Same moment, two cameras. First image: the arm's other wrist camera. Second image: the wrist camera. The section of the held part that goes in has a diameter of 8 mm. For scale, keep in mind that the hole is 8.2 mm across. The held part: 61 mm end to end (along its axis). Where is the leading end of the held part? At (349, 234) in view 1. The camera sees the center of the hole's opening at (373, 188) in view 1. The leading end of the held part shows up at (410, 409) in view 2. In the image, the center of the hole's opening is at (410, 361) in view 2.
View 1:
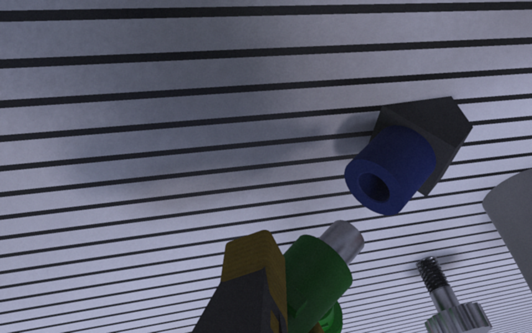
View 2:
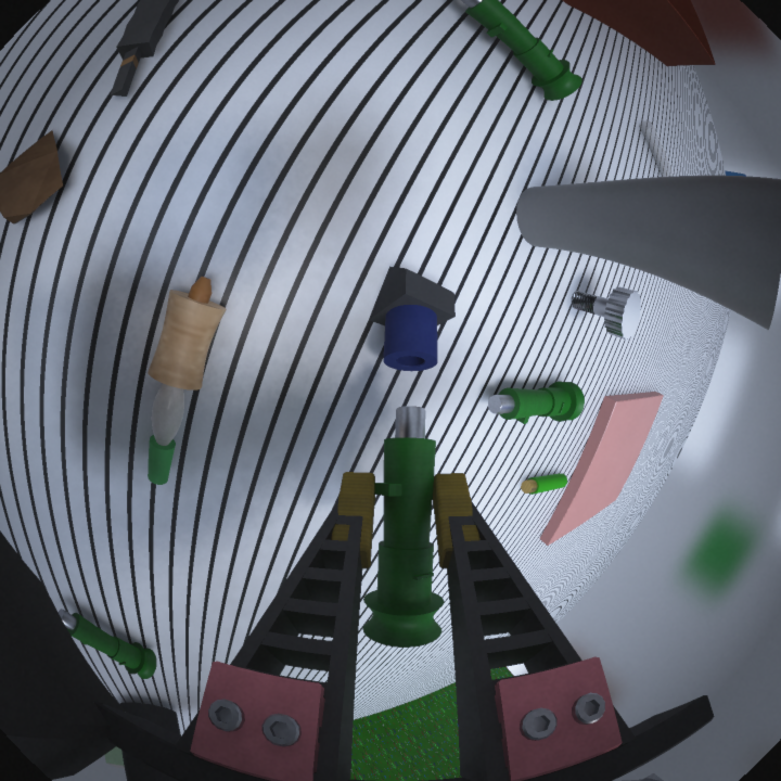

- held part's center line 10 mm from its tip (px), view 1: (319, 266)
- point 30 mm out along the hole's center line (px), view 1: (291, 277)
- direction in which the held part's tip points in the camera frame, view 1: [0.68, -0.56, 0.48]
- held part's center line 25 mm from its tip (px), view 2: (407, 503)
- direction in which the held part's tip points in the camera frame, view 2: [0.04, -0.96, 0.26]
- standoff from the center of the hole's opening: 15.1 mm
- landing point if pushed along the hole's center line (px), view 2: (411, 356)
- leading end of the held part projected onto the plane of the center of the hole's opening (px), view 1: (387, 190)
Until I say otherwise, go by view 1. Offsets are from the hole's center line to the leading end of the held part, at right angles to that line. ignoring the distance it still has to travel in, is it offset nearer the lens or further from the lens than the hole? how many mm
nearer the lens, 2.6 mm
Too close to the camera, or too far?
Too close.
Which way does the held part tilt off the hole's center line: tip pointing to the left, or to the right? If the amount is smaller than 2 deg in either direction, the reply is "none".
none
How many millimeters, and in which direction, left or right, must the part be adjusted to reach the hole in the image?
2.8 mm, left
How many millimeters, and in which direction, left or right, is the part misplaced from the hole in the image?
2.8 mm, right
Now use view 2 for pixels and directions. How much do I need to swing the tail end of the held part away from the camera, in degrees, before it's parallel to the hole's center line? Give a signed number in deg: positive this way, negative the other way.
-1.5
